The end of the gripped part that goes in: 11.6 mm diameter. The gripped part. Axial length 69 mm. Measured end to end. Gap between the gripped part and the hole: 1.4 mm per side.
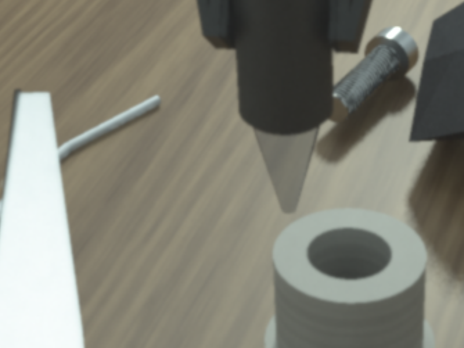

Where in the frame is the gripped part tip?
[288, 209]

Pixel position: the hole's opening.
[349, 252]

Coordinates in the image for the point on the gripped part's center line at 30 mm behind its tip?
[284, 46]

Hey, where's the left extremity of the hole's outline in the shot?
[306, 252]

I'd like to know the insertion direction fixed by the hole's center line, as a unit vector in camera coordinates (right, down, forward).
[0.06, 0.87, 0.48]

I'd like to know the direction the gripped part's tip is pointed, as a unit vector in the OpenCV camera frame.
[0.06, 0.87, 0.48]

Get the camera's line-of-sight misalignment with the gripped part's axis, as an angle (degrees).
54°

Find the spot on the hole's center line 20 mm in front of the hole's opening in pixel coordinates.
[349, 153]

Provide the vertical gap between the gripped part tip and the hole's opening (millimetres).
13 mm

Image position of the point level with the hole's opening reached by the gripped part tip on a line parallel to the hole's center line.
[290, 274]

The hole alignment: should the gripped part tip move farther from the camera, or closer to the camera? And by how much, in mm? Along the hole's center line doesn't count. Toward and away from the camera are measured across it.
farther, 6 mm

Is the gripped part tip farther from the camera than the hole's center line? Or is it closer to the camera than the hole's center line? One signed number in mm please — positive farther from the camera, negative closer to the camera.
-6

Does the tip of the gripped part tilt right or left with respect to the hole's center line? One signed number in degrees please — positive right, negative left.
0
